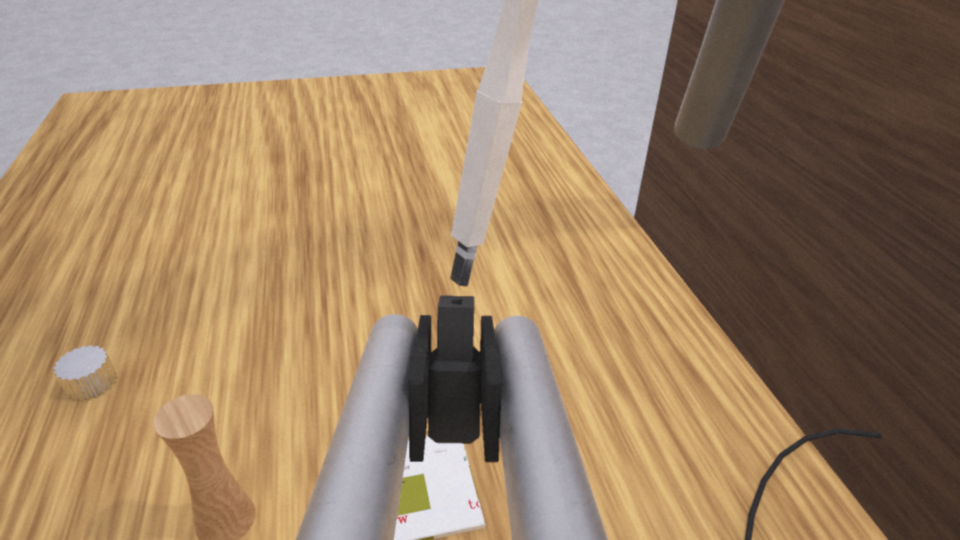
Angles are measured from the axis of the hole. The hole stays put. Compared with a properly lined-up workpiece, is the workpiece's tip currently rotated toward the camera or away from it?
The tip is rotated 19° away from the camera.
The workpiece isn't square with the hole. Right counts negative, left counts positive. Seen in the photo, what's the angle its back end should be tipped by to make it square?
10°
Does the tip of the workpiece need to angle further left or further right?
Further right
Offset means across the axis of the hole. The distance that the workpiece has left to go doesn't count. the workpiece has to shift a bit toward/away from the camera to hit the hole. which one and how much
toward, 3.0 mm
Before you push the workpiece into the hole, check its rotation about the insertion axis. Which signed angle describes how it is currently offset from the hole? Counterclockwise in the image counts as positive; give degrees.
+42°
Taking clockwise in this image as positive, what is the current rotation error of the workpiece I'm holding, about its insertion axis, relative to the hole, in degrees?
-42°
